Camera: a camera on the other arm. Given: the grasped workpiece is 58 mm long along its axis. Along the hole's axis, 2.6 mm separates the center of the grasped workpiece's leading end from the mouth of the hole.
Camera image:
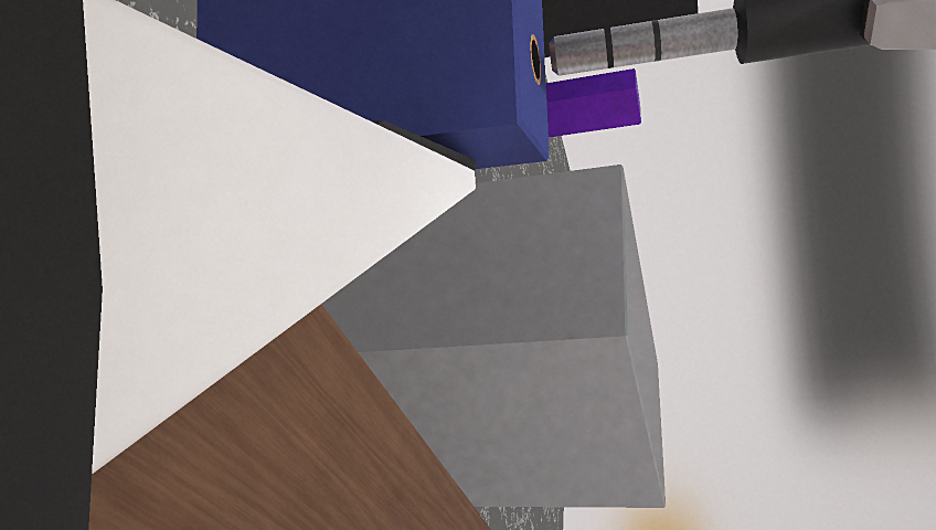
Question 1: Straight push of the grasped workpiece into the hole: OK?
No. Swing the grasped workpiece's tail end 7° toward the viewer, pivoting on its tip. Then slide it straight in.
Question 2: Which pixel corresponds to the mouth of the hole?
(535, 59)
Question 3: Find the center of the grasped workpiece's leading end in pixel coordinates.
(550, 57)
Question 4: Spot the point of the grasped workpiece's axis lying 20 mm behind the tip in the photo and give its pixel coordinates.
(674, 37)
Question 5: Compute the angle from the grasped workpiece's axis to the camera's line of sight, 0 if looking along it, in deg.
88°
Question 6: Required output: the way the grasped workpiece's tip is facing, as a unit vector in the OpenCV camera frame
[-0.98, 0.10, 0.18]
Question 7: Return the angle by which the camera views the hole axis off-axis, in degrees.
80°
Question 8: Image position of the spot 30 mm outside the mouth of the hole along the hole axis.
(725, 30)
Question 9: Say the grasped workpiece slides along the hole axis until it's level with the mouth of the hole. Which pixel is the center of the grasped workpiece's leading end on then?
(535, 59)
